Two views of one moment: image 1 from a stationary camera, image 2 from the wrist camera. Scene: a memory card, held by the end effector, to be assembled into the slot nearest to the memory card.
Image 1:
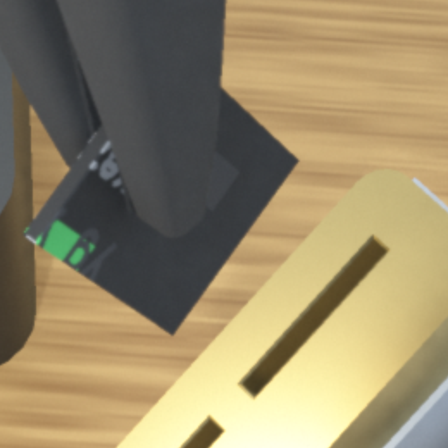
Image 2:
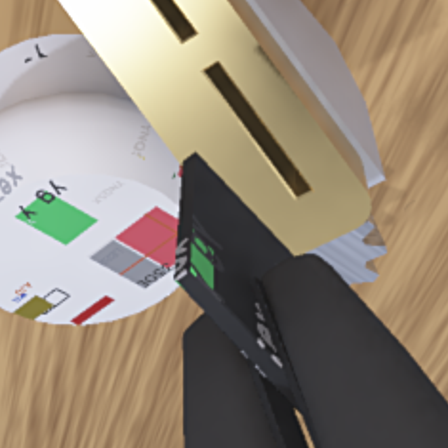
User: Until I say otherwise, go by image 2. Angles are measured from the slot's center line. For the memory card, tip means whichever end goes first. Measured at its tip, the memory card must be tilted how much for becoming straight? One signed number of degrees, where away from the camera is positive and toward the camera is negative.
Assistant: -2°

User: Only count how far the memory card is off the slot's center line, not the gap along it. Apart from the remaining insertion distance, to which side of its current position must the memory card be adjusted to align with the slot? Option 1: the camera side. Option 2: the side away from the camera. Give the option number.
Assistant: 1

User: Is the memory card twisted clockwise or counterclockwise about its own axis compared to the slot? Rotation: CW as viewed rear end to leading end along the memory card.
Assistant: counterclockwise

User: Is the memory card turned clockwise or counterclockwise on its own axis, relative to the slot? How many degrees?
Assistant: counterclockwise, 7 degrees

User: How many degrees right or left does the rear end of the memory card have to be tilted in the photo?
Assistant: 3° left.

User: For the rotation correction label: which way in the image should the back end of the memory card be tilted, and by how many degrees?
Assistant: Left, 3°
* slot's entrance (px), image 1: (313, 317)
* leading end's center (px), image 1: (230, 244)
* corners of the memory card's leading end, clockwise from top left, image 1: (286, 152), (300, 161), (173, 336), (160, 327)
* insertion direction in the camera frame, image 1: [0.32, 0.19, 0.93]
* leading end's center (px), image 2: (255, 225)
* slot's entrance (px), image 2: (257, 131)
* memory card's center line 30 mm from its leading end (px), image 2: (269, 356)
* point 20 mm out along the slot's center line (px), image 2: (254, 184)
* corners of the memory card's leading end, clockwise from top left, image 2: (182, 160), (195, 150), (329, 292), (315, 301)
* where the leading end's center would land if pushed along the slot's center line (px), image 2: (259, 136)
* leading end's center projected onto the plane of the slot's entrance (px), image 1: (318, 313)
